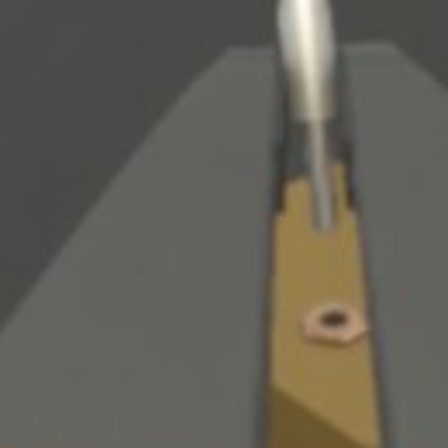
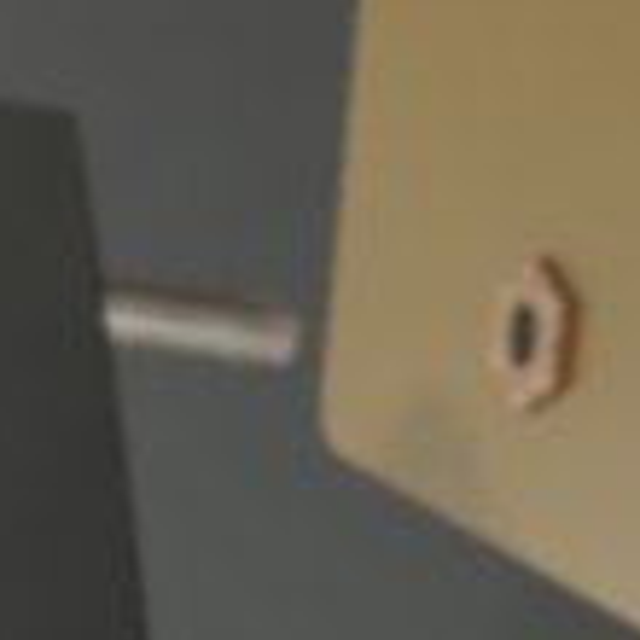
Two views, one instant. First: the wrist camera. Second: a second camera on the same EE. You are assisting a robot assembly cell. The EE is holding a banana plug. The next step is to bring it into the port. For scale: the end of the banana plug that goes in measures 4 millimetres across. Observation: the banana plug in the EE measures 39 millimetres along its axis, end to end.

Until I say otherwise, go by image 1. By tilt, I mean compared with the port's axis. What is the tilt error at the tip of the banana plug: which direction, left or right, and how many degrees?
Right, 4°

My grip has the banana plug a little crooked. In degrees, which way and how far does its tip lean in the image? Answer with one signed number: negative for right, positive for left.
-4°

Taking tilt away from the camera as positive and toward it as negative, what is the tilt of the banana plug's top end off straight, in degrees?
+10°
